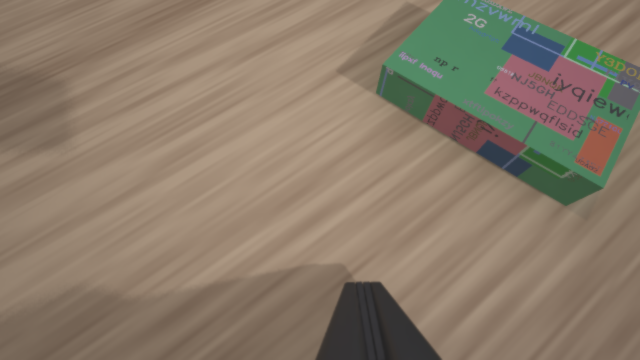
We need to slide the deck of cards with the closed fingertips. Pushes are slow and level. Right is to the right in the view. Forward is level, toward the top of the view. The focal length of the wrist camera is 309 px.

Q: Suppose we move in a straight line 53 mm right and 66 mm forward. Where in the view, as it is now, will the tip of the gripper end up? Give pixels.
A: [489, 105]

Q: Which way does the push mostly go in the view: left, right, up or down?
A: up

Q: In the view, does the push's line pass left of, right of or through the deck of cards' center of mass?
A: Through it

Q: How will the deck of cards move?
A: It slides along with almost no turn.
